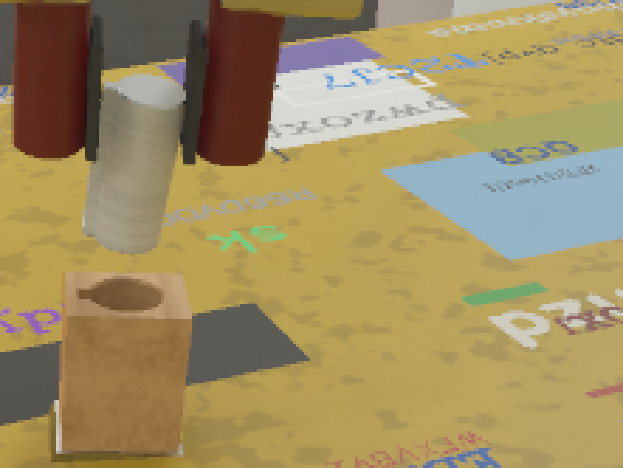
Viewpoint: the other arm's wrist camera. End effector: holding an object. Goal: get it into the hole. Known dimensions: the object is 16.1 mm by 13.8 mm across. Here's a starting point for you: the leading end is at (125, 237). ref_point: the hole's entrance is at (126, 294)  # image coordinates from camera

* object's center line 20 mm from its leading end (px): (141, 146)
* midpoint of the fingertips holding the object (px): (138, 146)
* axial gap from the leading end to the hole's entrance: 0.0082 m
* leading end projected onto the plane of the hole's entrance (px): (122, 274)

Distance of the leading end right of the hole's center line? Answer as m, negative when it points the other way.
-0.0010

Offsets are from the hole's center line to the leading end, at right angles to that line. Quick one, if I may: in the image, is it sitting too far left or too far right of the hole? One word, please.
left

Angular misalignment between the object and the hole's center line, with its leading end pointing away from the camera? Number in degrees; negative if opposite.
+7

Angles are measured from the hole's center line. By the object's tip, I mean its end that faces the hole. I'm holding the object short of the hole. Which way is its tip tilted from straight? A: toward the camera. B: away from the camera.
B

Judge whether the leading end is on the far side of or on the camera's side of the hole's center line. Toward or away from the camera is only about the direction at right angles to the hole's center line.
far side

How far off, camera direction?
9.3 mm too far from the camera.
